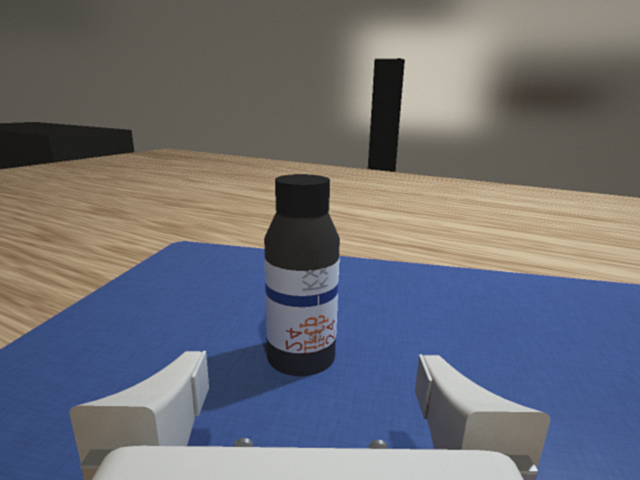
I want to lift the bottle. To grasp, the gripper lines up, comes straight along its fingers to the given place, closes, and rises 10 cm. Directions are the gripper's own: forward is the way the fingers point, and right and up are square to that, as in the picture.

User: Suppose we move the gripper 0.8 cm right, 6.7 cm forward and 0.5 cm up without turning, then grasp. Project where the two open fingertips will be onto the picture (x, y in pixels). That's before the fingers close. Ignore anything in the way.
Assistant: (253, 280) and (402, 283)

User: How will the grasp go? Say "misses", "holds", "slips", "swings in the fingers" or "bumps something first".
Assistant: slips

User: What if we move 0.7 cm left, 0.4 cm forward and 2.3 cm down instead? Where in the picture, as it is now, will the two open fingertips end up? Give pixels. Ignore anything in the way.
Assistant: (196, 411) and (390, 414)

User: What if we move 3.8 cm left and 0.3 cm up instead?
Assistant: (104, 360) and (315, 364)

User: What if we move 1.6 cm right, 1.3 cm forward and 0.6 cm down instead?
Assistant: (255, 361) and (446, 364)

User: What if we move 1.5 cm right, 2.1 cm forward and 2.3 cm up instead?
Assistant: (253, 289) and (447, 293)

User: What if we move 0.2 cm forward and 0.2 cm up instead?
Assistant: (209, 362) and (415, 365)

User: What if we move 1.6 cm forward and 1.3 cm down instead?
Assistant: (219, 371) and (404, 374)

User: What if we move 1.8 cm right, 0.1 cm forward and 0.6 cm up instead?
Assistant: (255, 354) and (464, 357)
